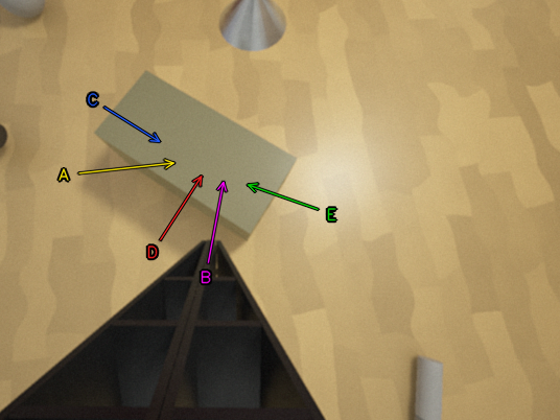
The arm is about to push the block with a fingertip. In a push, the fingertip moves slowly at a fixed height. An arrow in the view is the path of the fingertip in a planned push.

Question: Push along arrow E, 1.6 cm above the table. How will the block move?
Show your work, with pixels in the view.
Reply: The push goes from [318, 209] to [248, 184].
In the view, it goes mostly left.
The center of mass is at [200, 162]. Projected to the push's height, it's at [202, 169].
The push's line passes through the center of mass.
Pushing left, through the center of mass, slides it with almost no turn.
Answer: It slides along with almost no turn.
